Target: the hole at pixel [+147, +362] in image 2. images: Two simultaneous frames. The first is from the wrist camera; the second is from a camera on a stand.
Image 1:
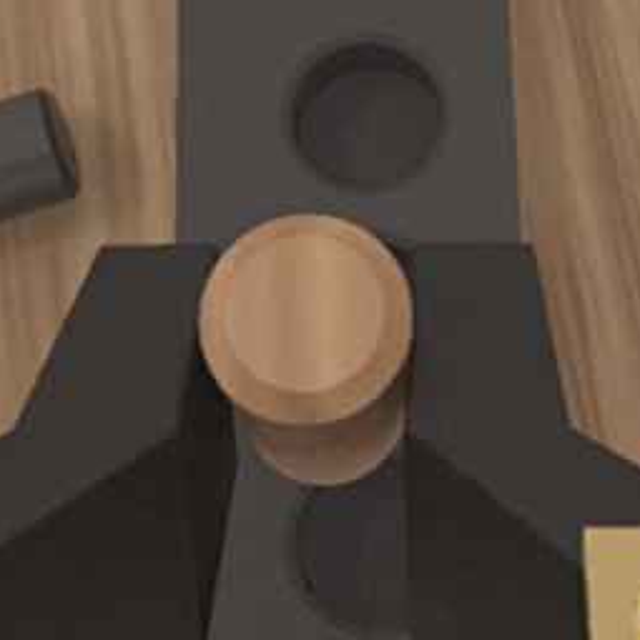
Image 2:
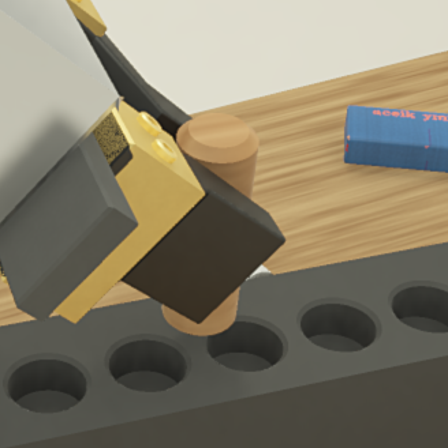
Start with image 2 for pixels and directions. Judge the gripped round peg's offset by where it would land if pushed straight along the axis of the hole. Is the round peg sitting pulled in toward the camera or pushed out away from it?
Pushed out away from the camera, 8.4 mm.
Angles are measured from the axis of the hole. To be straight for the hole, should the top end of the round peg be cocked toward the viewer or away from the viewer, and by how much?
Away from the viewer, 3°
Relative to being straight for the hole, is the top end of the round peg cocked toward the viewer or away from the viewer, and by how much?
Toward the viewer, 3°
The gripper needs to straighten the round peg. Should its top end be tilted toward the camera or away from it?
away
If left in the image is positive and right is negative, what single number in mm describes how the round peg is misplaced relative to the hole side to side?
-9.6 mm
